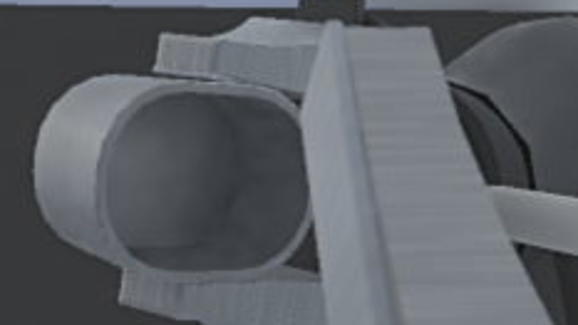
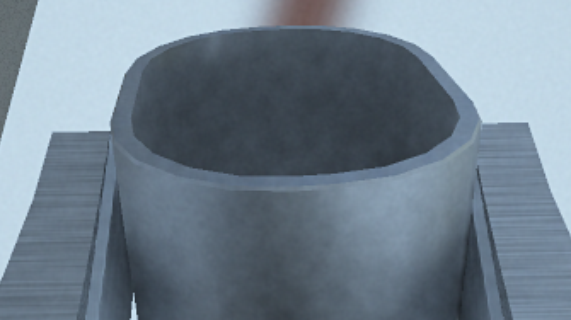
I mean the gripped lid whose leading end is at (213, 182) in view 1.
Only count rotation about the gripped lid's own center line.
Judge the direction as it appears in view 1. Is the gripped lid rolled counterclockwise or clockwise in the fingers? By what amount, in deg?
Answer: 5° counterclockwise
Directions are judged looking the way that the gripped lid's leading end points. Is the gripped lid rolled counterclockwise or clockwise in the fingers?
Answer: Clockwise
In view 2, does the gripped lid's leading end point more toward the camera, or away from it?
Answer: Toward
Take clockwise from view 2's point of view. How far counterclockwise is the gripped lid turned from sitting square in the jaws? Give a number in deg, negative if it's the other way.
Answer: 5
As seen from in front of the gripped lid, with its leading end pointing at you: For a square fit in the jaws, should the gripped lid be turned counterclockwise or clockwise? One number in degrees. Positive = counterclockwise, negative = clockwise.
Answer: -5
